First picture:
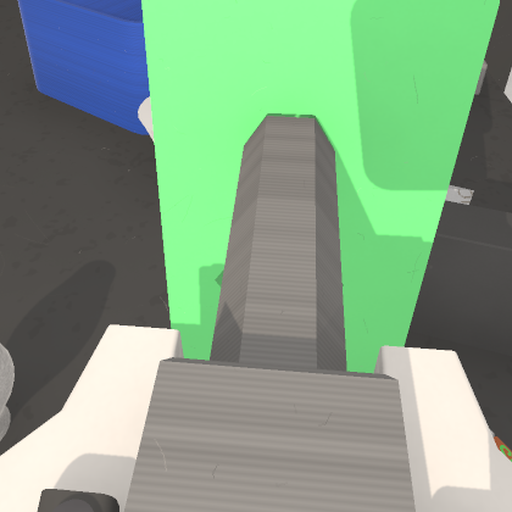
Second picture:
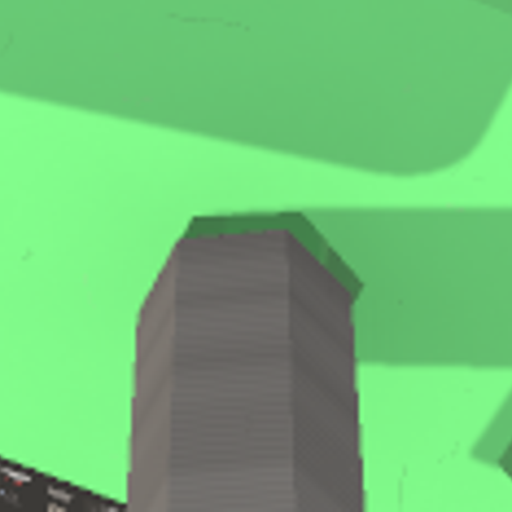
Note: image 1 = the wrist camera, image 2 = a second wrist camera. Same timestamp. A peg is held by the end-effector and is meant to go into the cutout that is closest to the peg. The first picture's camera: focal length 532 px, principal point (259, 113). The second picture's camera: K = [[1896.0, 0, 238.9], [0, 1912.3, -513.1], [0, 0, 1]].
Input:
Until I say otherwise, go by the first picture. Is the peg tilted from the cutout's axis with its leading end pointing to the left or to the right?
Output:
right
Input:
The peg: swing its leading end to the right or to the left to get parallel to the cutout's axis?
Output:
left
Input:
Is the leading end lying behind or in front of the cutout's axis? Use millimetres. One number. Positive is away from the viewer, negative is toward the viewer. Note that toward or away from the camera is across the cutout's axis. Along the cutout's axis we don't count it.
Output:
-1.0
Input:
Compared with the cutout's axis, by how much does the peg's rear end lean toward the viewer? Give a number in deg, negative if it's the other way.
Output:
-4
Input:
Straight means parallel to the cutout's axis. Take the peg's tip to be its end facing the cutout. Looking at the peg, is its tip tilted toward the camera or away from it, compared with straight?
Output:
toward
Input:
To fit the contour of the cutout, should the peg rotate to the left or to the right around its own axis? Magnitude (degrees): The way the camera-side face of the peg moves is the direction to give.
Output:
right, 1°
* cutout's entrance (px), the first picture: (288, 147)
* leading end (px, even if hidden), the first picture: (289, 145)
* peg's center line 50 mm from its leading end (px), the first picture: (274, 432)
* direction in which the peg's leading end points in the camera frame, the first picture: [0.08, -0.59, 0.80]
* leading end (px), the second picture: (244, 294)
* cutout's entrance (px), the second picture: (256, 290)
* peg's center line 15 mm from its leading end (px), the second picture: (244, 463)
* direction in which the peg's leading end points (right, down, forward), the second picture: [0.00, -0.42, 0.91]
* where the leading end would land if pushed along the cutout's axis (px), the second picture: (244, 285)
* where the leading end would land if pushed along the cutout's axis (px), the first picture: (289, 142)
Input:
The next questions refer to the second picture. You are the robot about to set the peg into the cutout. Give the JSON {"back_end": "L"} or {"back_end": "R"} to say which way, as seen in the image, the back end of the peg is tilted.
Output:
{"back_end": "R"}
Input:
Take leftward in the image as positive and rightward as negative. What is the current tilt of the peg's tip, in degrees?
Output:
3°
